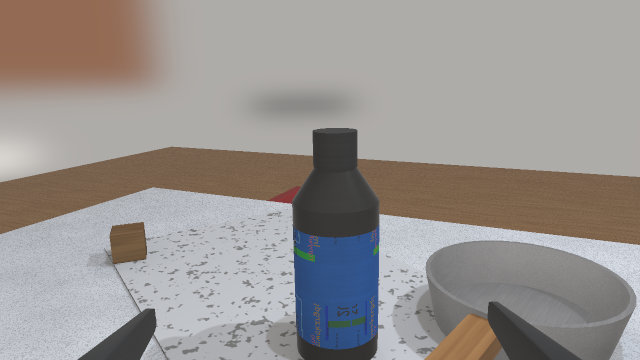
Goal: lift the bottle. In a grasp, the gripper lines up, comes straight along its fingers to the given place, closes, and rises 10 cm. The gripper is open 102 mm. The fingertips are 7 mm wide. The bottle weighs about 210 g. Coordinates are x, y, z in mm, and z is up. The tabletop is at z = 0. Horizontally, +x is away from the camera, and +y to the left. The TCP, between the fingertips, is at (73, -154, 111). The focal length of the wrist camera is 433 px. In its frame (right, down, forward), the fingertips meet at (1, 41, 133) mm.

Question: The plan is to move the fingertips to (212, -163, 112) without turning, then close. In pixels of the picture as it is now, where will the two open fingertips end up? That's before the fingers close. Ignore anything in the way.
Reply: (253, 194) and (418, 191)

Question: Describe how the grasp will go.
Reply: It slips out of the fingers as they lift.

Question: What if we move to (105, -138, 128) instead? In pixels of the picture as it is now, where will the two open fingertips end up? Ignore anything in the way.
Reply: (140, 230) and (414, 224)

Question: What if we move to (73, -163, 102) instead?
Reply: (189, 342) and (516, 336)

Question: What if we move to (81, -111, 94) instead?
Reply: (43, 351) and (347, 345)

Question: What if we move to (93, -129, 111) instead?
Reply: (108, 286) and (396, 281)
